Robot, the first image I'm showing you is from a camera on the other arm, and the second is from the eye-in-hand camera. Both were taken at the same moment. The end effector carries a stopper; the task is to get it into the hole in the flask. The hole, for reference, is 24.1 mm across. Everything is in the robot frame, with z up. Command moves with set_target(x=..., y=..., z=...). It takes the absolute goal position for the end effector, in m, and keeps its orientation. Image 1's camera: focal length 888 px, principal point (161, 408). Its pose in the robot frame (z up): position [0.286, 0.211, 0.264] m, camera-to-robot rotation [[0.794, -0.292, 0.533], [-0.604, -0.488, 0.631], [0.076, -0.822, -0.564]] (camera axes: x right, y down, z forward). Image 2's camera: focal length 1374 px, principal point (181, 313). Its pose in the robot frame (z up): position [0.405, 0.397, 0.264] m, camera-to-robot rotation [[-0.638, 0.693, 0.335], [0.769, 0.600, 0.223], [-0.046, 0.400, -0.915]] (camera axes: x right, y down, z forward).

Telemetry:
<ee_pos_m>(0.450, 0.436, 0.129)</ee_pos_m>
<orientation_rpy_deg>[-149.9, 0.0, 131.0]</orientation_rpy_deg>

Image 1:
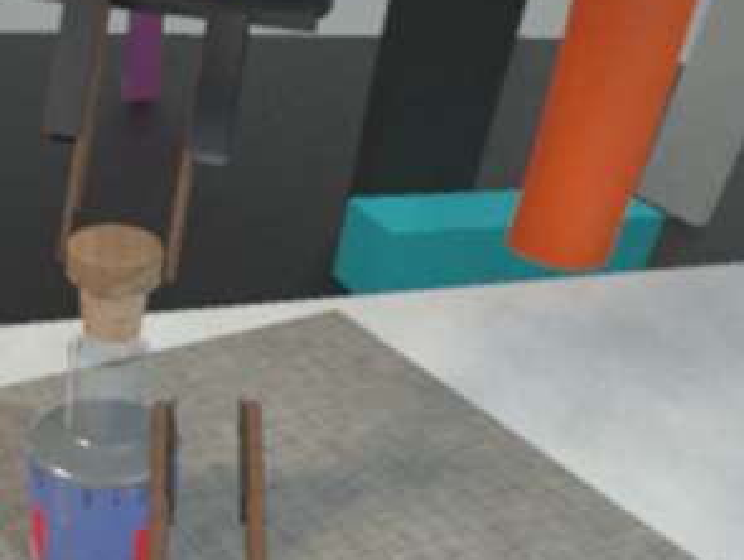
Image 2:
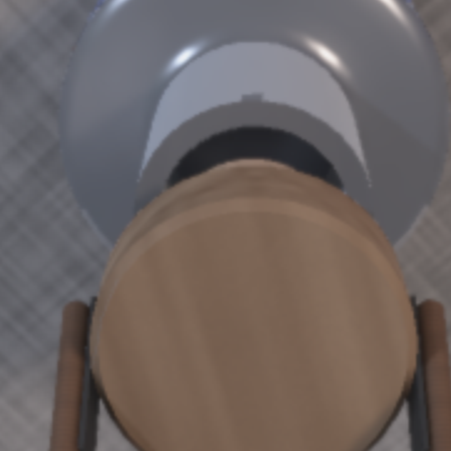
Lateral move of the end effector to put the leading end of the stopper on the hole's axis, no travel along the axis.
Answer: set_target(x=0.450, y=0.436, z=0.129)

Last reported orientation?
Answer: [-149.9, 0.0, 131.0]
